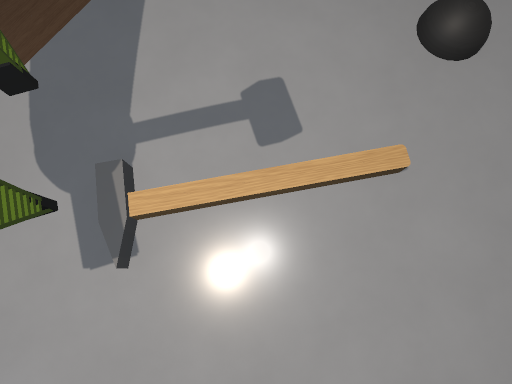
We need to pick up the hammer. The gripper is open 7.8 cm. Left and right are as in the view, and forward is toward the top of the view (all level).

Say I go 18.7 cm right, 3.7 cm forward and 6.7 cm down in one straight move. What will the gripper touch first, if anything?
Nothing
